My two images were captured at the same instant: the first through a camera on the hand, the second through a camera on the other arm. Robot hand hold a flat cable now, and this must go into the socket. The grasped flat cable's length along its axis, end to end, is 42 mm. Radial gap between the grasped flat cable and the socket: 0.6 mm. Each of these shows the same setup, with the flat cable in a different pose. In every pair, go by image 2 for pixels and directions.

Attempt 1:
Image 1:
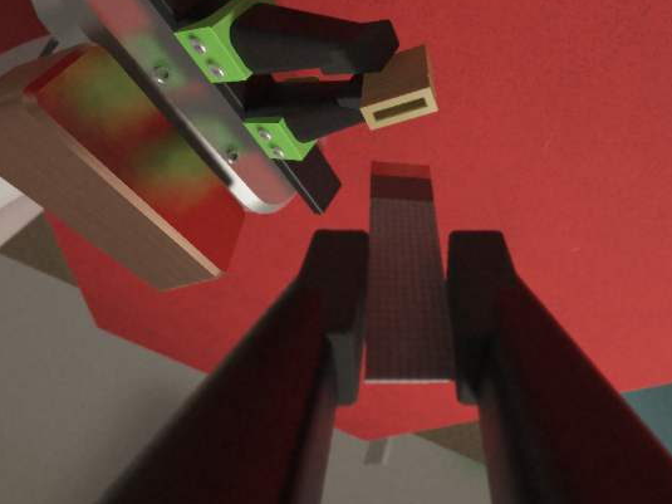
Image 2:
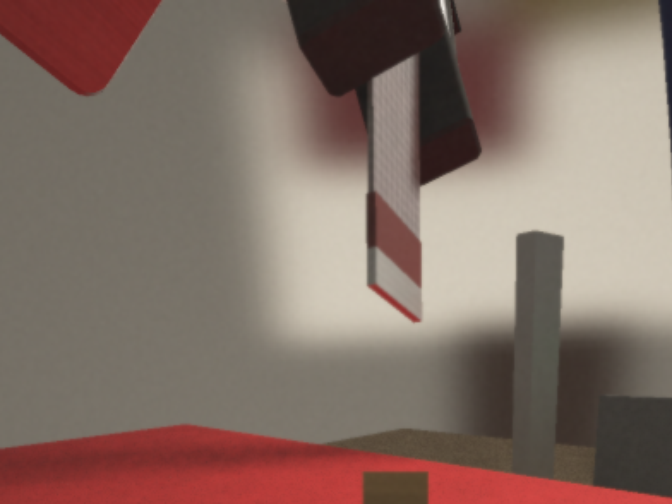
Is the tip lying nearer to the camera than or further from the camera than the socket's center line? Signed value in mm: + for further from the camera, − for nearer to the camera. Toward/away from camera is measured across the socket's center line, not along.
+0.1
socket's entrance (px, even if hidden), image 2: (395, 476)
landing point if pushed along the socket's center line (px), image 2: (395, 476)
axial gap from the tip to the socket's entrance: 20.1 mm

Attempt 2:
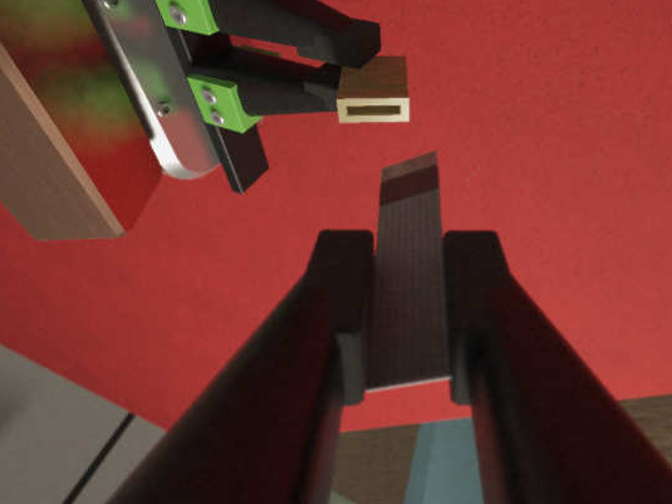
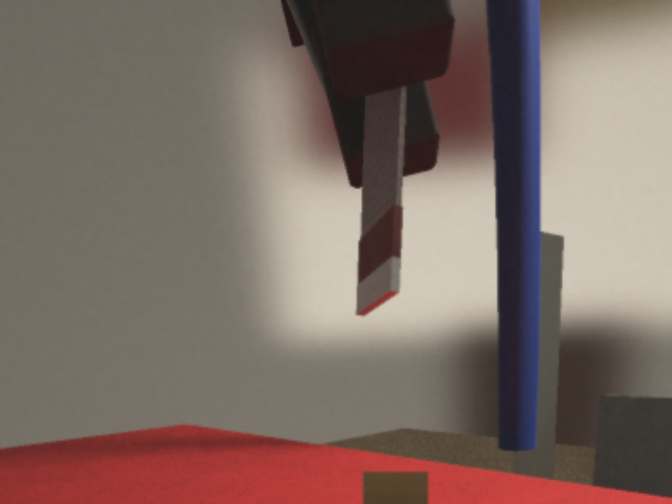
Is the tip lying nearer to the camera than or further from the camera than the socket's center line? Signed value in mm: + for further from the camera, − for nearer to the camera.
+7.9
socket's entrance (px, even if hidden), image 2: (395, 476)
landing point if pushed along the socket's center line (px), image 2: (375, 479)
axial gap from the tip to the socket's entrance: 22.9 mm

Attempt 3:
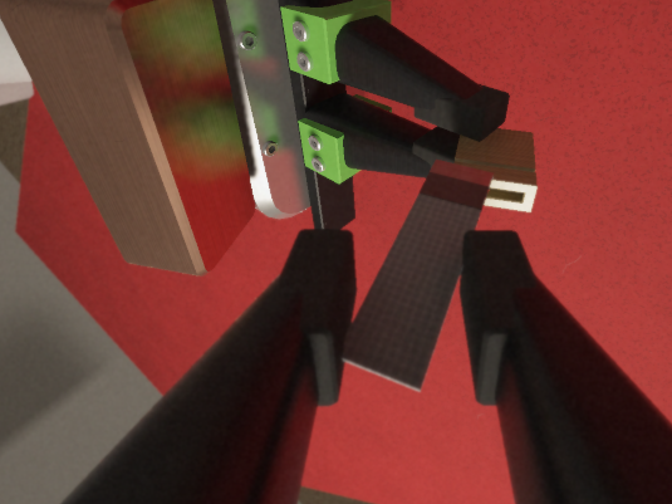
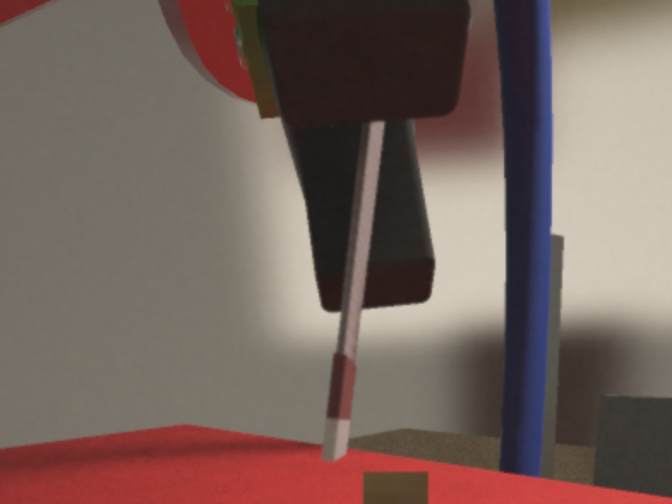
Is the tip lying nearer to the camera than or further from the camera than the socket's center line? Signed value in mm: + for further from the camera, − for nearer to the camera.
-5.9
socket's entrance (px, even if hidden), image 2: (395, 476)
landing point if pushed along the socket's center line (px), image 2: (334, 472)
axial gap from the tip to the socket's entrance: 1.7 mm
